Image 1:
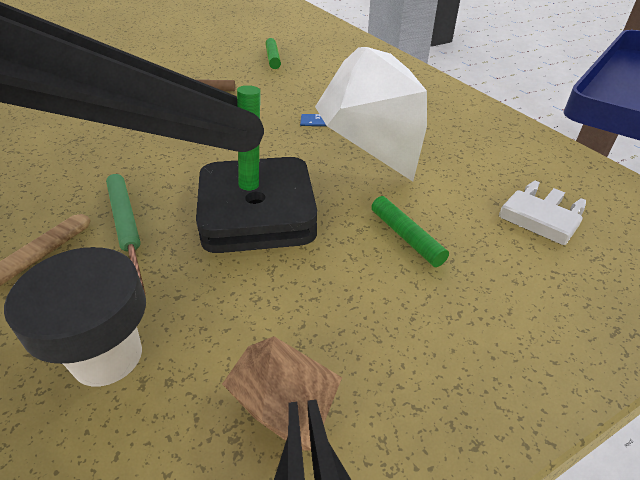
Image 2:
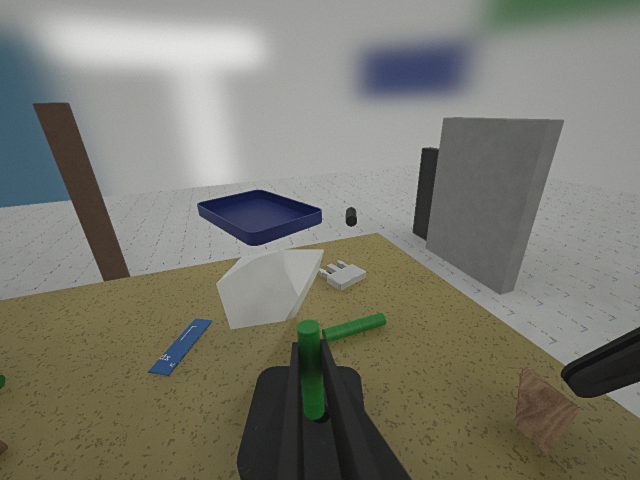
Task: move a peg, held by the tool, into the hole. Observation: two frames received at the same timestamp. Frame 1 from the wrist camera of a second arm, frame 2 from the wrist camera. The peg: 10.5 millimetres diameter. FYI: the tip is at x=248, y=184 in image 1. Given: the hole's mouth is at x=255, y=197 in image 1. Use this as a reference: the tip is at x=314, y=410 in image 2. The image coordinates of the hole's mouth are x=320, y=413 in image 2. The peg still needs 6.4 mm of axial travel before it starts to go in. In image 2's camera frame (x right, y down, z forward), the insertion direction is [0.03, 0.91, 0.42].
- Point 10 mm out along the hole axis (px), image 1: x=253, y=181
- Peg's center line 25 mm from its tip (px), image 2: x=311, y=371
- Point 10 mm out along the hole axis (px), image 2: x=319, y=400
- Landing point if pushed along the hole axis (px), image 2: x=314, y=418
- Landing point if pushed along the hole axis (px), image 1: x=249, y=194

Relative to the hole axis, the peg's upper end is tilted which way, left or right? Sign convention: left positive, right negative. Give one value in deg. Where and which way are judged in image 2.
1

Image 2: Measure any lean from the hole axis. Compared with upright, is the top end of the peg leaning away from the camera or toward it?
away

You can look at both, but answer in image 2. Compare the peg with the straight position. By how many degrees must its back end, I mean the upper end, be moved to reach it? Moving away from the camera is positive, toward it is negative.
-5°

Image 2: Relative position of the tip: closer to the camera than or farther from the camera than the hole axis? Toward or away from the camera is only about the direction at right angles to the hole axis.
Closer

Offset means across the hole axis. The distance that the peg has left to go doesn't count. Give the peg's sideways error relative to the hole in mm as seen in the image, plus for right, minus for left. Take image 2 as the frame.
-3.2 mm

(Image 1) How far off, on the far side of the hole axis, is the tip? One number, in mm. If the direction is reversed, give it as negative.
3.0

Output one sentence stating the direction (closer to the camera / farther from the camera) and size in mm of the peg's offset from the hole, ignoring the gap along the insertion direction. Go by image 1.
The peg is 3.0 mm farther from the camera.

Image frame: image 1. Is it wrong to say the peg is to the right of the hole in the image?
Yes
